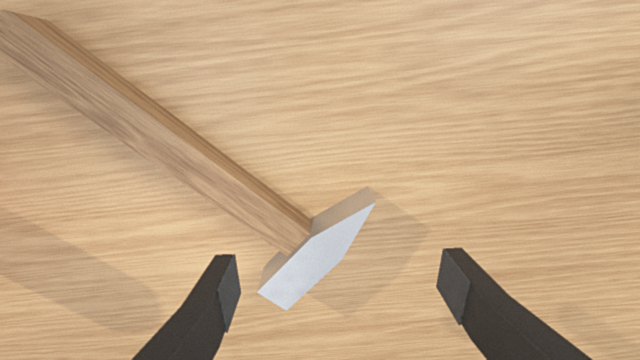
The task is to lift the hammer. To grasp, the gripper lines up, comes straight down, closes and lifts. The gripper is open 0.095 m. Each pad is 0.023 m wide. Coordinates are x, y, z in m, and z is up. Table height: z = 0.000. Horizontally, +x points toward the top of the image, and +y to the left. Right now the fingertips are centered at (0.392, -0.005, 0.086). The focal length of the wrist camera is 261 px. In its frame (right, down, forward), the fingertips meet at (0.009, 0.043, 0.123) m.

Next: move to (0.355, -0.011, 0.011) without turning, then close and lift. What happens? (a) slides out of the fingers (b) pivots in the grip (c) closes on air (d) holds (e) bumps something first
e
